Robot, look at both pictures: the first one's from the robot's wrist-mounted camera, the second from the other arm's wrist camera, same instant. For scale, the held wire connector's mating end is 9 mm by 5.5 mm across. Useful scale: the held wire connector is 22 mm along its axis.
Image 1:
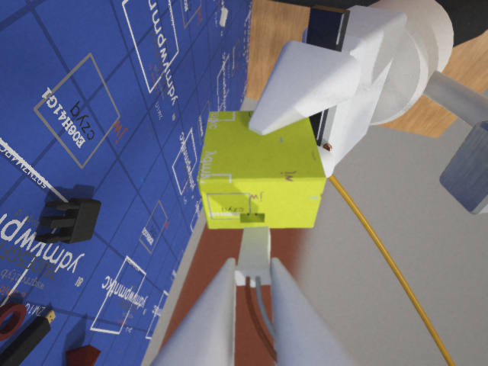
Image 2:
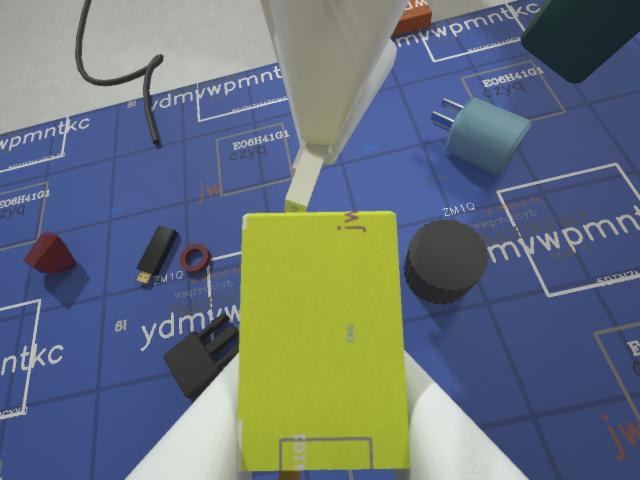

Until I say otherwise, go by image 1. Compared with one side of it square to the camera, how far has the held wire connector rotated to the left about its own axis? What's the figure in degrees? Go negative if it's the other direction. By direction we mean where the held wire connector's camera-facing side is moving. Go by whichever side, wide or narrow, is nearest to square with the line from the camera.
12
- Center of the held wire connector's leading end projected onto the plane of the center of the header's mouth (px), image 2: [294, 235]
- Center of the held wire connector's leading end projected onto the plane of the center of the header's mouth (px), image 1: [256, 217]
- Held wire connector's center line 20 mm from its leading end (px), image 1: [253, 273]
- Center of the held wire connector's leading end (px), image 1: [257, 232]
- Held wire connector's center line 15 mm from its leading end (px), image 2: [313, 158]
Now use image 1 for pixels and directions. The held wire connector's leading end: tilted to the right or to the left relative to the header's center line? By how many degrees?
Right, 5°
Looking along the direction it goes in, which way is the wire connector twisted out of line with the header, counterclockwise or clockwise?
It's twisted 8° counterclockwise out of line.
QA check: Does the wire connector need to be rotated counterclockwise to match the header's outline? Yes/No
No
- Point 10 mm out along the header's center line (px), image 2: [293, 199]
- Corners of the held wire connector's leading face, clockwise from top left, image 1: [244, 226], [268, 225], [270, 237], [246, 238]
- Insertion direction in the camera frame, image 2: [0.02, 0.98, -0.18]
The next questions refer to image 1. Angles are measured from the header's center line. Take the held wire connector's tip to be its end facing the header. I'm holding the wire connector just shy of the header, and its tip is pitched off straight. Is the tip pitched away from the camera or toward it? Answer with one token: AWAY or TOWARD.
AWAY
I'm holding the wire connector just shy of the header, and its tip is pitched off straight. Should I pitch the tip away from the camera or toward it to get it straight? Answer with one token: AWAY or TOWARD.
TOWARD
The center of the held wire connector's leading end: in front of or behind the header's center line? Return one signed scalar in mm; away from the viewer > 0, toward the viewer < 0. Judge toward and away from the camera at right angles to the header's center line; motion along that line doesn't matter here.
0
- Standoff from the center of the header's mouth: 7 mm
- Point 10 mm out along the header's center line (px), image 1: [252, 240]
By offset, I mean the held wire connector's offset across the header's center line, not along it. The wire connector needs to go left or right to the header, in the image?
Left
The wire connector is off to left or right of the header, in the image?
Right
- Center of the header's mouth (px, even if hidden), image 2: [293, 237]
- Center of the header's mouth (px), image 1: [252, 218]
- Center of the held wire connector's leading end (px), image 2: [294, 209]
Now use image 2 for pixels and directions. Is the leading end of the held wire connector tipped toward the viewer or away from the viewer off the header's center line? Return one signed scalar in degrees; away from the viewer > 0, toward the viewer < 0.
-4
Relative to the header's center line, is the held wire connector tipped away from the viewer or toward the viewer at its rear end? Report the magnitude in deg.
Away, 4°
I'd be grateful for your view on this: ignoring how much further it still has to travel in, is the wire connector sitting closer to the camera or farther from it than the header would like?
closer
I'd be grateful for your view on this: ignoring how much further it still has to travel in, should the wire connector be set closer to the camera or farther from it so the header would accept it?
farther
